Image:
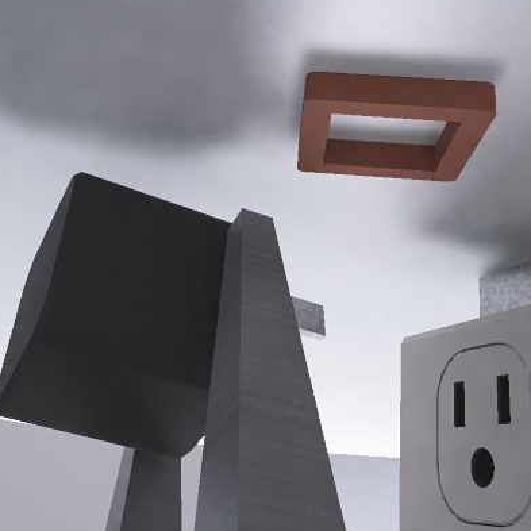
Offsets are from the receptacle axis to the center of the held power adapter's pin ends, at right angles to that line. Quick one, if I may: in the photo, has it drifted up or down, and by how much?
Up, 6.5 mm

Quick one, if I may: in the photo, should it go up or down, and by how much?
Down, 6.5 mm

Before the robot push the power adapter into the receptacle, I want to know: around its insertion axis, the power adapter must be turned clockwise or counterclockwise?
Clockwise

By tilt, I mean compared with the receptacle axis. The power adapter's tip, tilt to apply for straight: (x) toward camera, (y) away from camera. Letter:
x

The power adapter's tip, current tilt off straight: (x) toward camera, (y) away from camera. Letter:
y

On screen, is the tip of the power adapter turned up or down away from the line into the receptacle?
down

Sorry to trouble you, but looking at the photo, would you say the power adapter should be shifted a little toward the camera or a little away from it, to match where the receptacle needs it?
toward
